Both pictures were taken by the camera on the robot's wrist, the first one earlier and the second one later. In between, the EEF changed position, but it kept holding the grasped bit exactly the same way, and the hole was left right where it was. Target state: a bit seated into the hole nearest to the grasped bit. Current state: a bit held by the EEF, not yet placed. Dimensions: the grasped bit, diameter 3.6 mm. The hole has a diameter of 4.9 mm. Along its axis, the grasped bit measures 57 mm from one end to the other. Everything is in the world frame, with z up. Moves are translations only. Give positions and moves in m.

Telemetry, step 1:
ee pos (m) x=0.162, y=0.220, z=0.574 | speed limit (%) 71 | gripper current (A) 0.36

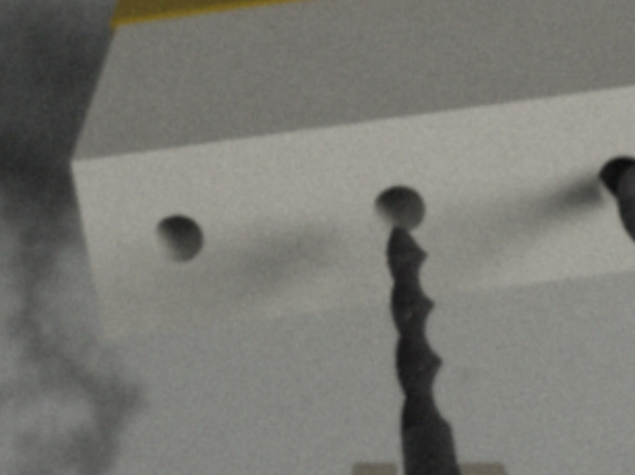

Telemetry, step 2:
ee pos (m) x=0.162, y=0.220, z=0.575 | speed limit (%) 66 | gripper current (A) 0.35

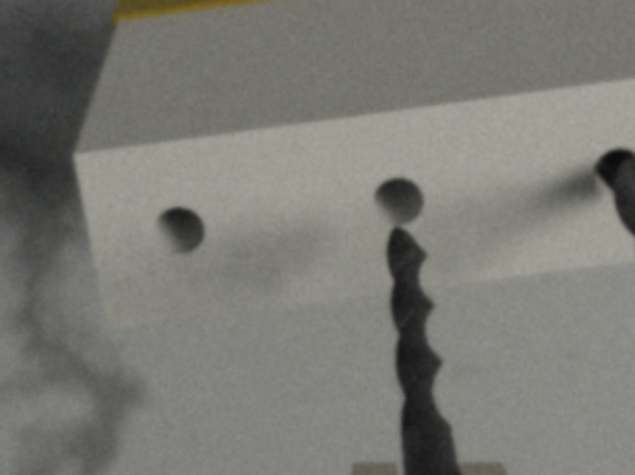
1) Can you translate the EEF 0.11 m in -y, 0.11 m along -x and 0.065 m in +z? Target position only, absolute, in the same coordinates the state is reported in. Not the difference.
x=0.052, y=0.110, z=0.640
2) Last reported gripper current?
0.35 A
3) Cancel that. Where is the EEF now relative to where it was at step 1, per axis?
x=0.000, y=0.000, z=0.001
